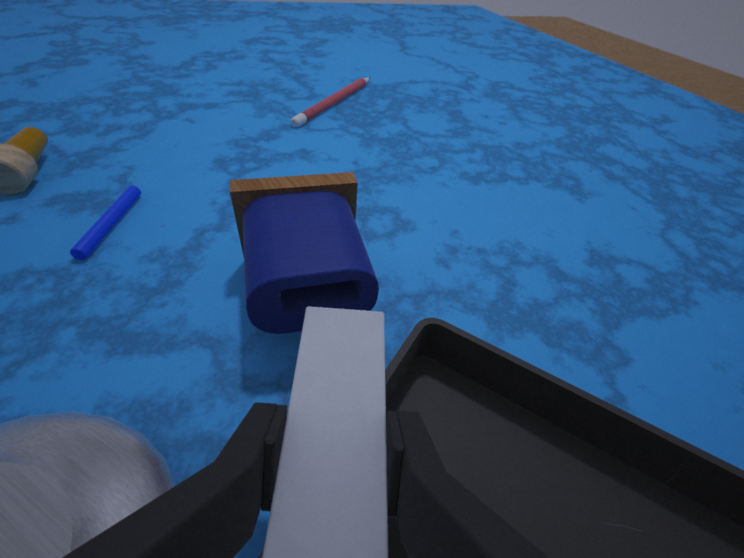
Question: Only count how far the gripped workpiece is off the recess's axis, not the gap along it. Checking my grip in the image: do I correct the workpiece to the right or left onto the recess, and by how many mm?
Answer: Left, 5.5 mm
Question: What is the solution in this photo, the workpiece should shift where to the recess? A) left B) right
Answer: A
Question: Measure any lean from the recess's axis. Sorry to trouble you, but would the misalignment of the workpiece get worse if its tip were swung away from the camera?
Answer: Yes
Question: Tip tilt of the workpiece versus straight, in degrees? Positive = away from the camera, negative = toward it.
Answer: +2°
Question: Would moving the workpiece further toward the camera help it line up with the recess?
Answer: Yes
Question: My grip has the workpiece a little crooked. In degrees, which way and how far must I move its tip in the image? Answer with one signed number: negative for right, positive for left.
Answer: 15°
